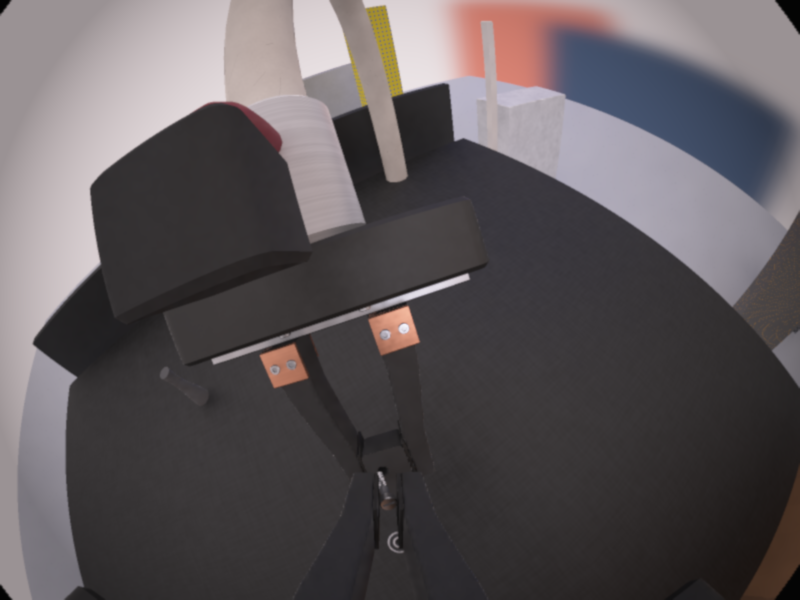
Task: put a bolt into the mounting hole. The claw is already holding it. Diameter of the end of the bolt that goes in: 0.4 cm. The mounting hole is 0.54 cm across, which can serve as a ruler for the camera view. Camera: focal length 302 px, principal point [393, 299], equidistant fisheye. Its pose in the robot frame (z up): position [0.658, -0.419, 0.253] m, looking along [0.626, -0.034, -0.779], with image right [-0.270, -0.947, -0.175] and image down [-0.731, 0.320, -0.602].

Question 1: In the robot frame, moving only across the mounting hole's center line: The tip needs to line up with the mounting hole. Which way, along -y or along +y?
-y
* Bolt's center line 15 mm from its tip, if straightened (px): [378, 491]
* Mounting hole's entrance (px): [383, 471]
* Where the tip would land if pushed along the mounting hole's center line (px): [379, 472]
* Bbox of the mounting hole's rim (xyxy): [377, 466, 388, 475]
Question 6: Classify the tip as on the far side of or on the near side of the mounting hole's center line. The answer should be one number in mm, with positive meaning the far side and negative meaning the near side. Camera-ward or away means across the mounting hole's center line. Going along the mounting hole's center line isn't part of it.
1.1
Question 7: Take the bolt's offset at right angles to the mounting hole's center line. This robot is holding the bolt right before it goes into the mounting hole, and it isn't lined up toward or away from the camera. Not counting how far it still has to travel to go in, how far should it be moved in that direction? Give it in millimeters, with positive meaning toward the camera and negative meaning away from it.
+1.1 mm
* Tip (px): [379, 474]
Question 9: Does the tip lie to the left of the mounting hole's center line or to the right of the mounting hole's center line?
Left
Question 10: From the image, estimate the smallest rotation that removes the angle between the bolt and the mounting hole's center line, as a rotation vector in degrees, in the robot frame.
[-7, 3, -6]
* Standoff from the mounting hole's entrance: 2.0 mm
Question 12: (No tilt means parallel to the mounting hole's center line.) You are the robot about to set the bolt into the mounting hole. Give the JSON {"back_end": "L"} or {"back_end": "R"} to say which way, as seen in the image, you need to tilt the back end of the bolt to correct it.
{"back_end": "L"}
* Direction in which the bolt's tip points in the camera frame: [-0.21, 0.01, 0.98]
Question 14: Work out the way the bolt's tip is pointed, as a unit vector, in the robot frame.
[0.66, 0.17, -0.73]
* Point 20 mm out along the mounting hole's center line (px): [383, 493]
